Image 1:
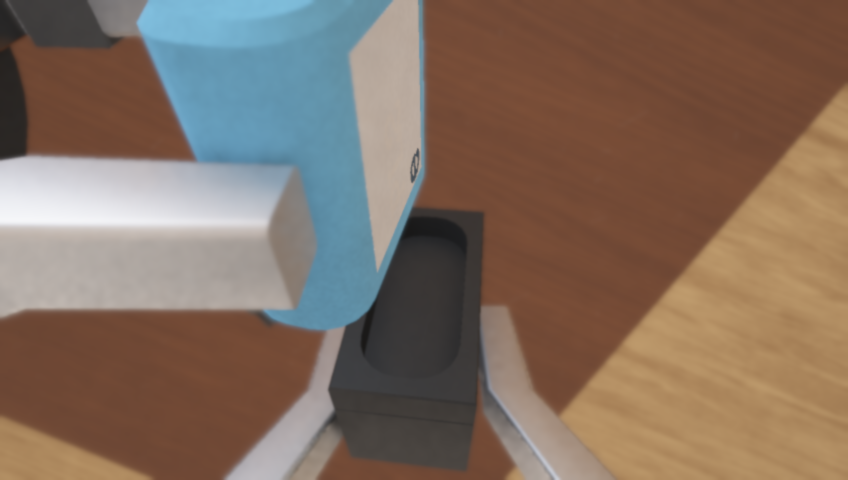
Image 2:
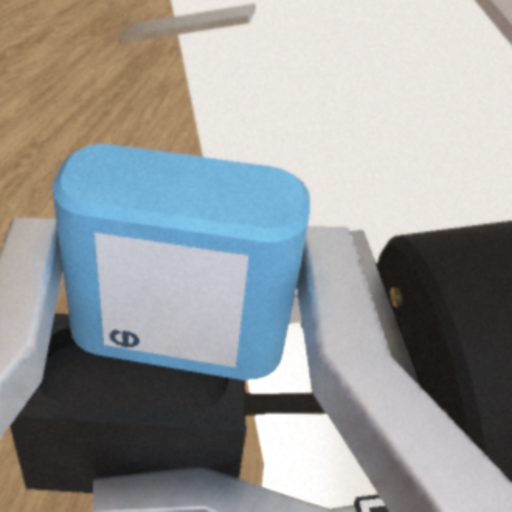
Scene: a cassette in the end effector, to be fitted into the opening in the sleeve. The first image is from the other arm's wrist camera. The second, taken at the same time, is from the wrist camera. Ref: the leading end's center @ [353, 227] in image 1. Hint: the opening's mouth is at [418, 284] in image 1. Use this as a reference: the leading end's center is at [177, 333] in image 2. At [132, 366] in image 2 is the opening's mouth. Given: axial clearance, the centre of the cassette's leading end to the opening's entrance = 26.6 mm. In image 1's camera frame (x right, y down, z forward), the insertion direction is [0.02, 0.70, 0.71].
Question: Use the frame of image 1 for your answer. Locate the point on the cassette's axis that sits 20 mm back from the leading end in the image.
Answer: [335, 120]

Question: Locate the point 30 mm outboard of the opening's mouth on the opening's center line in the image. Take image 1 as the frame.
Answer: [415, 175]

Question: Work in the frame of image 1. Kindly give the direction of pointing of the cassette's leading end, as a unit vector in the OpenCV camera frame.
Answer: [0.02, 0.70, 0.71]

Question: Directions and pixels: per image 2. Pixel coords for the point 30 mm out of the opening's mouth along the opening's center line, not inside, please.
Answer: [128, 282]

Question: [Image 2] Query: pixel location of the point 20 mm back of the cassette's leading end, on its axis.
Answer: [178, 265]

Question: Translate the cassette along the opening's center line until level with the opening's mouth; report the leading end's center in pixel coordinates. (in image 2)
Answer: [175, 405]

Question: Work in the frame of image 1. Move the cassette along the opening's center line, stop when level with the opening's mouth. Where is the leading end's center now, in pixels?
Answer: [368, 320]

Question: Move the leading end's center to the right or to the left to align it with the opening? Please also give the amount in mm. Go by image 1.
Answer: 11 mm right

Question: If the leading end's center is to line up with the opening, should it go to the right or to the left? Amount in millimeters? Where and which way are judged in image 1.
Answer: 11 mm right

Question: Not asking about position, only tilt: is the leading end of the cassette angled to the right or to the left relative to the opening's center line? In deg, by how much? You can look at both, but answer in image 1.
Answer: 0 degrees

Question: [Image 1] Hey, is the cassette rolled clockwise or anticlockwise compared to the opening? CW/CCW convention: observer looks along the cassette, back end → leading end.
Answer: Clockwise

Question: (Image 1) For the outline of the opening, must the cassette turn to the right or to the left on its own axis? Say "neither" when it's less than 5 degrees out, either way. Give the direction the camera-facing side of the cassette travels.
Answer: Right

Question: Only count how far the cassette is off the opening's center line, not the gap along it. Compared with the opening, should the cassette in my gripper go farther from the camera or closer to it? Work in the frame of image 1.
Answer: It should go farther from the camera.

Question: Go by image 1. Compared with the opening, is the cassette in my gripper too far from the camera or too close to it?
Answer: It's too close to the camera.

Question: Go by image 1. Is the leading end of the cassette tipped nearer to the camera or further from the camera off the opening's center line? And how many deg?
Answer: 0 degrees

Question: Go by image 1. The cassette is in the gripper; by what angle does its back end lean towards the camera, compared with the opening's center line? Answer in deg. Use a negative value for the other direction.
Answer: 0

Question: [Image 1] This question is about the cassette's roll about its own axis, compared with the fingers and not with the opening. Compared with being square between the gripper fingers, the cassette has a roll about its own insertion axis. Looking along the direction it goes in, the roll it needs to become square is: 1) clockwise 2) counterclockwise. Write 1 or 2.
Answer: 2

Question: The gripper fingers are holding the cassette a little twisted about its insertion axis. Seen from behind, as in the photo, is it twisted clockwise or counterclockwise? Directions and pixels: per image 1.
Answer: Clockwise

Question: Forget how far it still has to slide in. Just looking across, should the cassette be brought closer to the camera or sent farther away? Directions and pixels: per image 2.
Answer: farther away

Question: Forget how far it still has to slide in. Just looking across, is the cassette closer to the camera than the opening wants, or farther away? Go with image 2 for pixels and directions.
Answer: closer

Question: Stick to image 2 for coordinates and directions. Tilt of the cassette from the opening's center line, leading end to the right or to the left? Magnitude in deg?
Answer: 0 degrees
